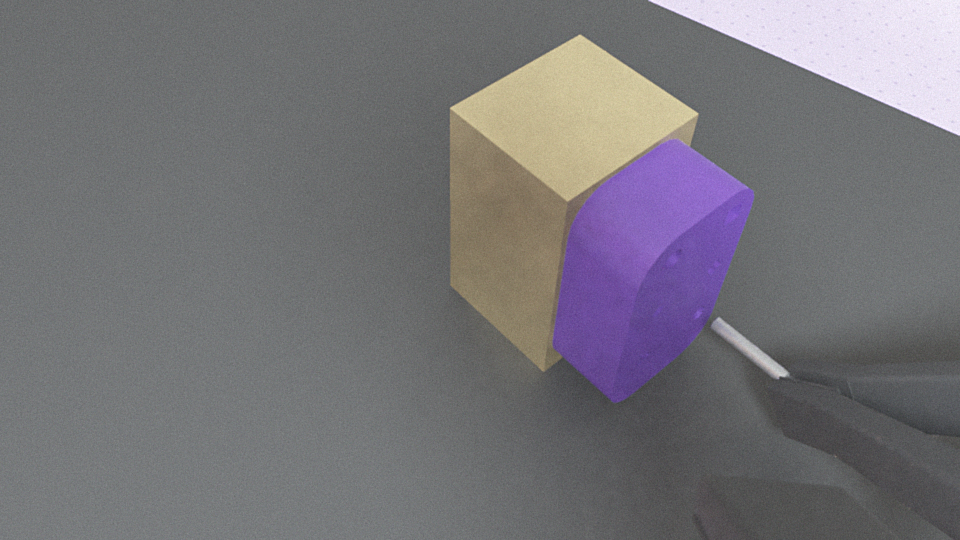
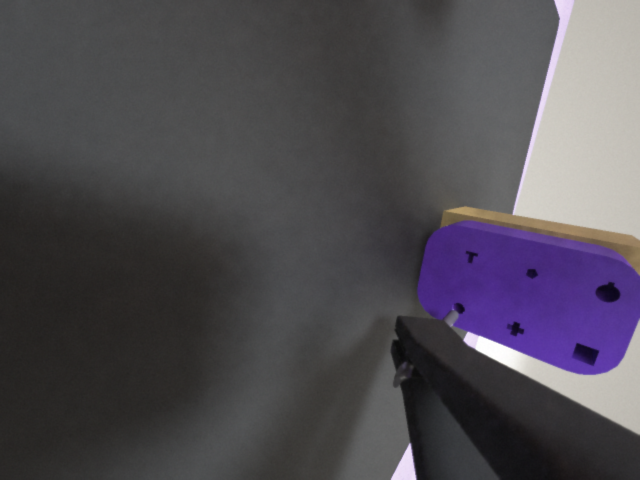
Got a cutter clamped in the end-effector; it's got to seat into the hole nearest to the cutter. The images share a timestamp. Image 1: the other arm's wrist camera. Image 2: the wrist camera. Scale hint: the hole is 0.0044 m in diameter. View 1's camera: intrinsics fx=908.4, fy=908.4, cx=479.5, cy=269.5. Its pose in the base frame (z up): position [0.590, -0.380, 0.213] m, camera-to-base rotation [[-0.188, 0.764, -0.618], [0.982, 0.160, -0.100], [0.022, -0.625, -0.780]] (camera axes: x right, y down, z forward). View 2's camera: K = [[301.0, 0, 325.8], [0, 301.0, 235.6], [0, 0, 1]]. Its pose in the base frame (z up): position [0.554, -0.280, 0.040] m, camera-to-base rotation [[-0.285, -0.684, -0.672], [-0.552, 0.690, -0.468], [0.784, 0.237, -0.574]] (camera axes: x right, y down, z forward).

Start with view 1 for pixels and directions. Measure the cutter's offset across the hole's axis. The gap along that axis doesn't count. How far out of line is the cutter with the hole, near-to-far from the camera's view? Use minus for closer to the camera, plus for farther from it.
+1 mm

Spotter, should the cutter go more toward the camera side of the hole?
Yes
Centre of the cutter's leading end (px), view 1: [714, 322]
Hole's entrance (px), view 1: [698, 313]
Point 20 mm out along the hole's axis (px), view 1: [758, 361]
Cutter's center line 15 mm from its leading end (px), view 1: [759, 358]
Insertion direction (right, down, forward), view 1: [-0.66, -0.59, 0.46]
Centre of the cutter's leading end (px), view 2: [453, 314]
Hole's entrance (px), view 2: [458, 308]
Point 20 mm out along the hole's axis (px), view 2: [442, 326]
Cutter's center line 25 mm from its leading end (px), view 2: [432, 340]
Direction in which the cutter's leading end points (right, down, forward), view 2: [0.61, -0.13, 0.78]
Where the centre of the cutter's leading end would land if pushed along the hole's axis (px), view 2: [457, 310]
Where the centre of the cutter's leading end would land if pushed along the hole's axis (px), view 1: [700, 311]
